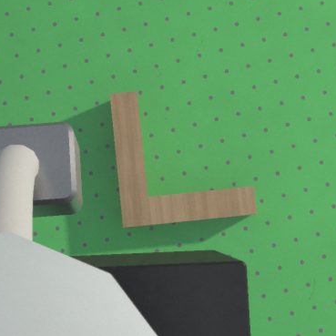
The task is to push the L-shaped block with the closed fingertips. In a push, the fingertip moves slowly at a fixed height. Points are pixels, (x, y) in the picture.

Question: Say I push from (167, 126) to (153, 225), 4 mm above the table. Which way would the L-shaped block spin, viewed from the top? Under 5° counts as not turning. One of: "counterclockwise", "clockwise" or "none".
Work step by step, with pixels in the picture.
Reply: In the picture, it goes mostly down.
The center of mass is at (161, 180).
The push's line passes through the center of mass.
Pushing down, through the center of mass, slides it with almost no turn.
Answer: none
